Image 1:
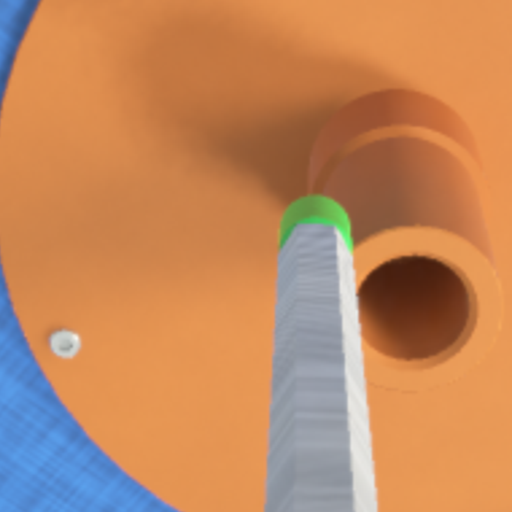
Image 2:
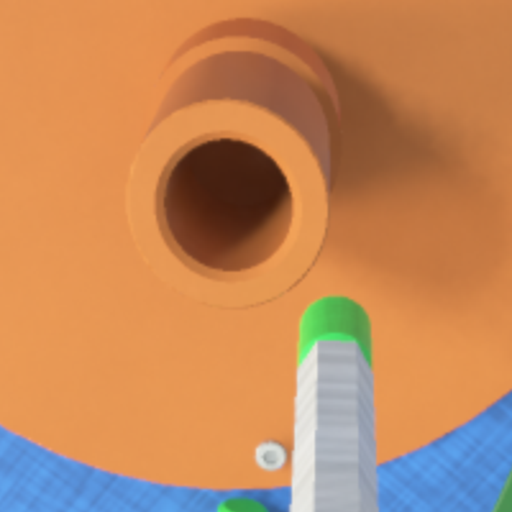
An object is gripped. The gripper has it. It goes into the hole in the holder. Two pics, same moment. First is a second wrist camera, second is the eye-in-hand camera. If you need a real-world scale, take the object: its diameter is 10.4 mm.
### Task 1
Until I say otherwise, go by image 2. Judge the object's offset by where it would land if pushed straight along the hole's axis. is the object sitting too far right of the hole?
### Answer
yes

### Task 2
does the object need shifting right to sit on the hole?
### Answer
no

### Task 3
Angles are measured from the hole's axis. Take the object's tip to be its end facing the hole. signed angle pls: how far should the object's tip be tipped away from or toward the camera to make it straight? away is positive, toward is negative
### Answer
+7°

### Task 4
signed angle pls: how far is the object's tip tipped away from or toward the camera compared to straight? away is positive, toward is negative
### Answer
-7°

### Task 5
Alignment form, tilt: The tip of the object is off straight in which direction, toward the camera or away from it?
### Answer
The tip is off straight by 7° toward the camera.

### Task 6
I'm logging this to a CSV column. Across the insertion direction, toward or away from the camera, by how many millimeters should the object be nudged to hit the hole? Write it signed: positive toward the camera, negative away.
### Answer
14

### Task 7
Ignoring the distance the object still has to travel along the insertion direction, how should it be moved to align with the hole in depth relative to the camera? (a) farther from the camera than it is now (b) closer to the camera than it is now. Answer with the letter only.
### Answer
b

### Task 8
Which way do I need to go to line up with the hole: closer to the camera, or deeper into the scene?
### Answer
Closer to the camera.
